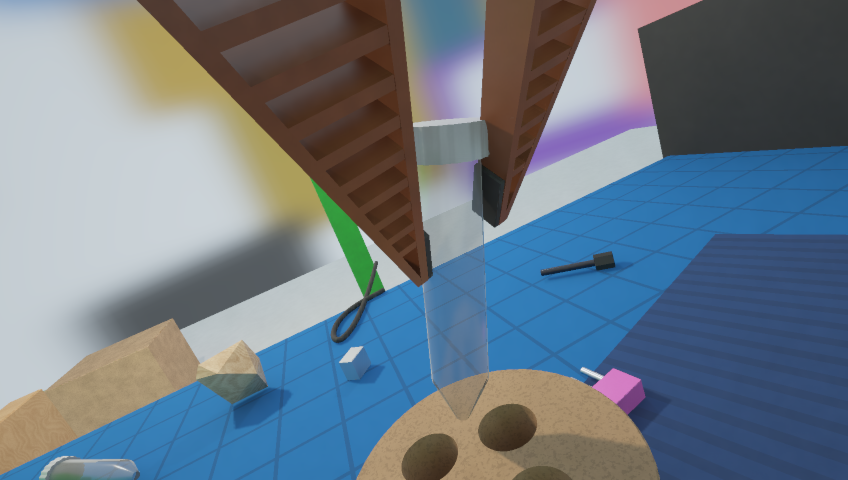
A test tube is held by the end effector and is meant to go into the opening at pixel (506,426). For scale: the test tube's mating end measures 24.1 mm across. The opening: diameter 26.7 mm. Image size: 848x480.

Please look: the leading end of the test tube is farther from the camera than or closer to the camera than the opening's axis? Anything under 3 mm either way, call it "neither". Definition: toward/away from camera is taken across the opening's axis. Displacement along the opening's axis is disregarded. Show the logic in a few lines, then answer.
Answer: Tip at x=462, y=415, opening at x=506, y=426
Gap along the axis ≈ 12.1 mm
Pushed straight in, it lands at x=471, y=436
Its miss has a component of 3.6 px farther from the camera
Scale that way ≈ 1.71 px/mm
Offset = 3.6 / 1.71 = 2.1 mm
=> neither

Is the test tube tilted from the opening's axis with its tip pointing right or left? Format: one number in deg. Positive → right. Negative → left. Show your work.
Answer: Tip at x=462, y=415
50 mm back along its center line: x=456, y=316
If it were straight, that would be at x=423, y=319
The difference has a component of 31.6 px right
At about 2.49 px/mm, that's 31.6 / 2.49 = 12.7 mm
Its rear end leans asin(12.7 / 50) = 15° that way, so its tip points left
=> -15

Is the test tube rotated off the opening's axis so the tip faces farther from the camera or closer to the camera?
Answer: farther

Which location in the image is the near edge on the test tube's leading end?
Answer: x=464, y=420

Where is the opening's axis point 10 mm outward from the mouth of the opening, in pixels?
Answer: x=500, y=408

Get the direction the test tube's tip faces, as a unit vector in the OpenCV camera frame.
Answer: [0.09, 0.94, 0.34]

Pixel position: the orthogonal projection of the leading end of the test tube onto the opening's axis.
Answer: x=498, y=404
